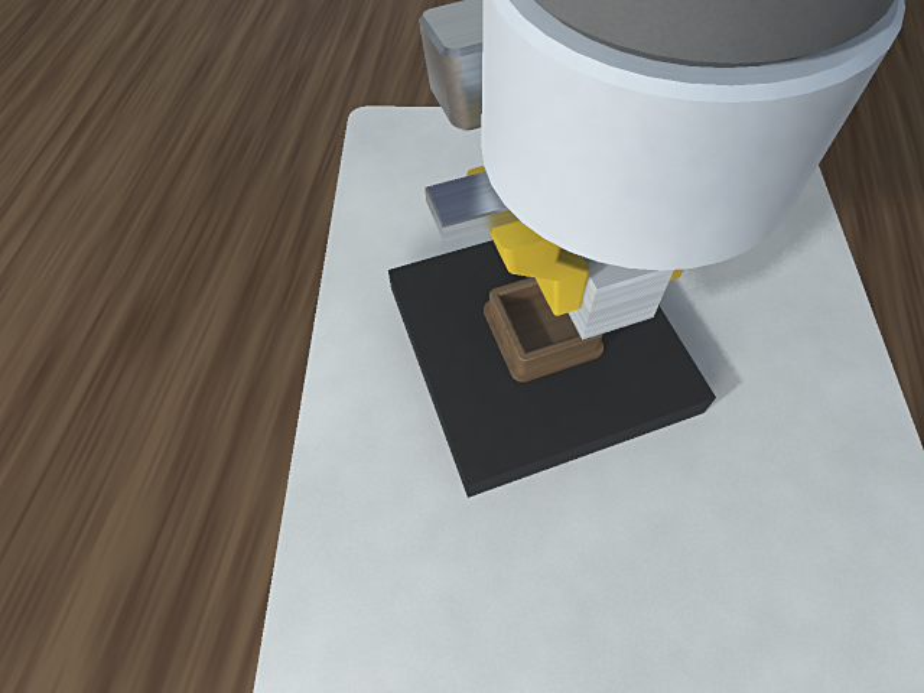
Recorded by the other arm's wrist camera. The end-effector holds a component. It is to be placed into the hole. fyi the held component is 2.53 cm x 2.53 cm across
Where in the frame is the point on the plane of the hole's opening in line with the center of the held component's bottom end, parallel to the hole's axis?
(588, 336)
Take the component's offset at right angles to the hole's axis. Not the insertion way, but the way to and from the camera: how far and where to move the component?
6 mm farther from the camera
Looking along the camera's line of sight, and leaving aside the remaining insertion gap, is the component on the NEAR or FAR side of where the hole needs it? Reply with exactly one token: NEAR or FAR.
NEAR
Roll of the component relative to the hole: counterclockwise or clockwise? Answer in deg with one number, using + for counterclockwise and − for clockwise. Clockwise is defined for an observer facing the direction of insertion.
-0.4
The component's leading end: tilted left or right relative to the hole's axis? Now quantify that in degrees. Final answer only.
0.7° right
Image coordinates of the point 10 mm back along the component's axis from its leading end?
(605, 281)
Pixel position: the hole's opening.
(545, 311)
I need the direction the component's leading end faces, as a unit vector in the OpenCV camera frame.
[0.01, 0.53, 0.85]
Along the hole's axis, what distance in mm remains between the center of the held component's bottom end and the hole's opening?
24 mm
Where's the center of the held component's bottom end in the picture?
(600, 299)
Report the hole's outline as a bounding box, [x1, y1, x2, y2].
[499, 274, 593, 351]
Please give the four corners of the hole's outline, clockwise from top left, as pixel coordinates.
(499, 294), (563, 274), (593, 329), (526, 351)
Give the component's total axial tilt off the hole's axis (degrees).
0.9
